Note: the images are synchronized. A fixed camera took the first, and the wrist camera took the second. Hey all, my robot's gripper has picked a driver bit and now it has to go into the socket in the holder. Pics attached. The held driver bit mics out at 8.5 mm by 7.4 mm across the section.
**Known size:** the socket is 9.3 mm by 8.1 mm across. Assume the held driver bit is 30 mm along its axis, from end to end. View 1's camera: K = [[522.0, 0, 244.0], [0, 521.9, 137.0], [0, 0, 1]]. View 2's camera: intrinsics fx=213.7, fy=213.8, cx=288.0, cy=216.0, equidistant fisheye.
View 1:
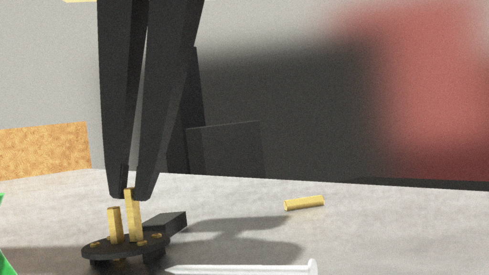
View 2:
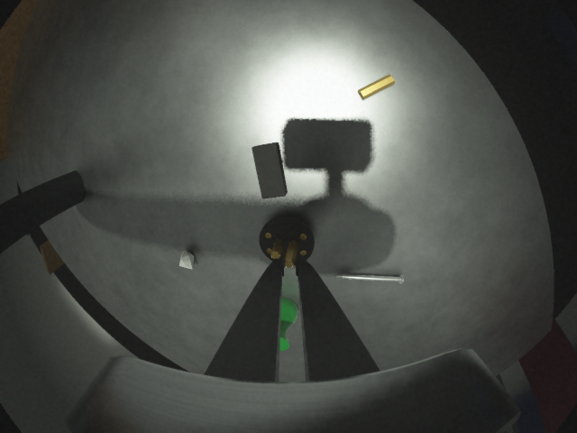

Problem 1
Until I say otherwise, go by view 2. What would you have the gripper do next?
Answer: It's lined up and straight, so guide it straight in.
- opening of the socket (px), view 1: (136, 241)
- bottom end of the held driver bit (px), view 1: (137, 240)
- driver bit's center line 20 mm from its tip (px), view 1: (132, 205)
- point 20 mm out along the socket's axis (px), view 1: (132, 205)
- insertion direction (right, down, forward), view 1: [0.12, 0.99, 0.03]
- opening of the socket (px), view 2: (293, 243)
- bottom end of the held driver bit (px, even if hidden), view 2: (293, 243)
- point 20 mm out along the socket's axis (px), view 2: (290, 256)
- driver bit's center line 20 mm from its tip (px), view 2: (290, 256)
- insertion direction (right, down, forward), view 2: [0.14, -0.40, 0.91]
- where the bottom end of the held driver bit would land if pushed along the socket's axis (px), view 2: (293, 243)
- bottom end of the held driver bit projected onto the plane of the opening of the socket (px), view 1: (137, 241)
